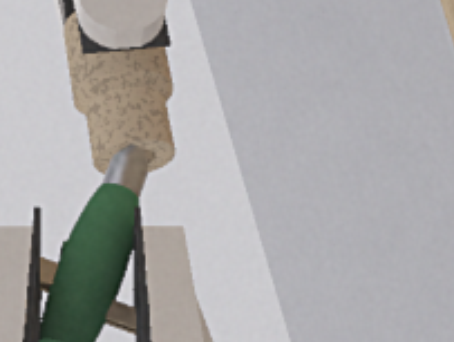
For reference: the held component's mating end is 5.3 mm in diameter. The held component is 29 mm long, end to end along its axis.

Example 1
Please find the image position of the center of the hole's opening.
[134, 158]

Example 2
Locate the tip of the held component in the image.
[135, 150]

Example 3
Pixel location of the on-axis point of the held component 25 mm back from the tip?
[72, 320]

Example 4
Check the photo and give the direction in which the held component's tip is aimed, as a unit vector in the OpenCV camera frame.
[0.33, -0.72, 0.61]

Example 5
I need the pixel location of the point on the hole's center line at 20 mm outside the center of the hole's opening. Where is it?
[158, 298]

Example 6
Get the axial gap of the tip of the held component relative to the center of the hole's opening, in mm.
2.4 mm

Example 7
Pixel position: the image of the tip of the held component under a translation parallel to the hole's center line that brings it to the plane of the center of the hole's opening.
[132, 134]

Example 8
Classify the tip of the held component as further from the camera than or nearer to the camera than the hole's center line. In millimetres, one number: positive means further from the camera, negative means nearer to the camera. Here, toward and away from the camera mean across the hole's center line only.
-7.7

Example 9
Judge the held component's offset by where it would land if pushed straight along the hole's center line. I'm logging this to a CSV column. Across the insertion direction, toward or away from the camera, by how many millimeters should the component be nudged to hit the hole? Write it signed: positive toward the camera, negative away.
-7.7

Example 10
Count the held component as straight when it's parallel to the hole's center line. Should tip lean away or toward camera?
toward

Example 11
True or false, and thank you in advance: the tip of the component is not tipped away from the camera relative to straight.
False
